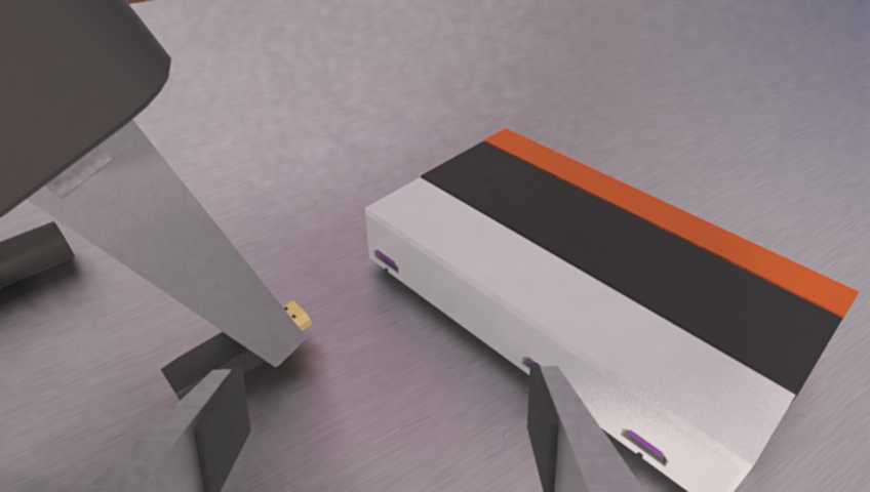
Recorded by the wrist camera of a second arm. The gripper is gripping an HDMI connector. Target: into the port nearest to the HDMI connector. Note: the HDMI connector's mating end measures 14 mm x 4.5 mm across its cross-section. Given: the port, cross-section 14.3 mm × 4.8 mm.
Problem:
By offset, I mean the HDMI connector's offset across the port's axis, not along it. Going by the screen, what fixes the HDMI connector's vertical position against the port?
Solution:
Bring it lower

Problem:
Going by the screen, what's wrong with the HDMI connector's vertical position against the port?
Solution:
It's high

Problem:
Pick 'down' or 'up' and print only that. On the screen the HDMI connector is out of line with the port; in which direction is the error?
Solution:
up

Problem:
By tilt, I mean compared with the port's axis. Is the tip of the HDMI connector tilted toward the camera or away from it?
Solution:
toward
